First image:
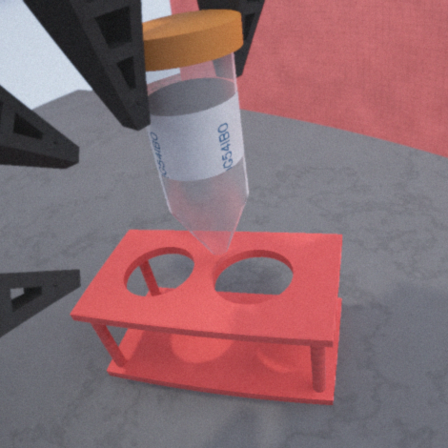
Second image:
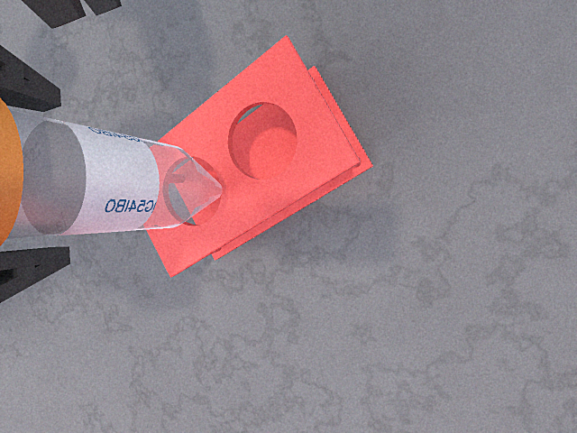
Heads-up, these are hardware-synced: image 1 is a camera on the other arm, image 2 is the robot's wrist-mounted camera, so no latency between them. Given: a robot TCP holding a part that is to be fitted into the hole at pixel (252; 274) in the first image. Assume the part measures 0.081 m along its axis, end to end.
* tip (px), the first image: (219, 248)
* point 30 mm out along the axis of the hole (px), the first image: (239, 202)
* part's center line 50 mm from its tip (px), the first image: (194, 126)
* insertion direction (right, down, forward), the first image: [0.05, 0.78, 0.63]
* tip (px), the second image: (215, 190)
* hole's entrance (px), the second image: (191, 191)
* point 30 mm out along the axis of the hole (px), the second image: (136, 194)
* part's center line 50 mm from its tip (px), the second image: (91, 181)
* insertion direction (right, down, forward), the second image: [0.34, -0.10, 0.94]
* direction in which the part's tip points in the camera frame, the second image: [0.44, -0.02, 0.90]
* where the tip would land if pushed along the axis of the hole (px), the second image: (223, 189)
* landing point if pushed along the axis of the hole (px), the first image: (222, 260)

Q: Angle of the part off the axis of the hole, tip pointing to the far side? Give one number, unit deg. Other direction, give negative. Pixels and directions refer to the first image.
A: 8

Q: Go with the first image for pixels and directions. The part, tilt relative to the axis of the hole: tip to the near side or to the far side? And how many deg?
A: far side, 8°

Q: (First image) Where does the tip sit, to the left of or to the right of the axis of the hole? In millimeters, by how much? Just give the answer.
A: left, 9.8 mm

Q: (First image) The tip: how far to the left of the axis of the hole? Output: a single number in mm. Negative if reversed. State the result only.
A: 9.8

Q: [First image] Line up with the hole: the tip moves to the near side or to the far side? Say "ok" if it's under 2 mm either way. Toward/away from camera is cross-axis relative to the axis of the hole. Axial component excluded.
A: near side

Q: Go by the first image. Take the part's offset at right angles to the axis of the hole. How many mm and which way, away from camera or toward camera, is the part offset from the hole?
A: 11.9 mm away from the camera.
